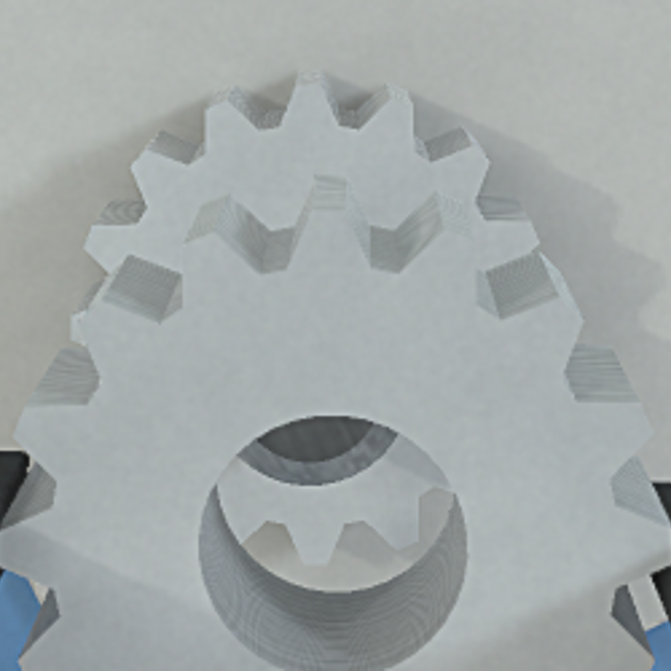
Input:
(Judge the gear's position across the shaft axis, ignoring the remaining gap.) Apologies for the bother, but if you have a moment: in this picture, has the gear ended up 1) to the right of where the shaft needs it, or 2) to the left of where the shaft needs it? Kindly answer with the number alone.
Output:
1
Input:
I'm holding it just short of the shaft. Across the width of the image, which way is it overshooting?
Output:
To the right.
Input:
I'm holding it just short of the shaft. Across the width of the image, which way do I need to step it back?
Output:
To the left.
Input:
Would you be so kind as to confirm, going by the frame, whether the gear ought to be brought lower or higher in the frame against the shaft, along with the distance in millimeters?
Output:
Higher, 2.5 mm
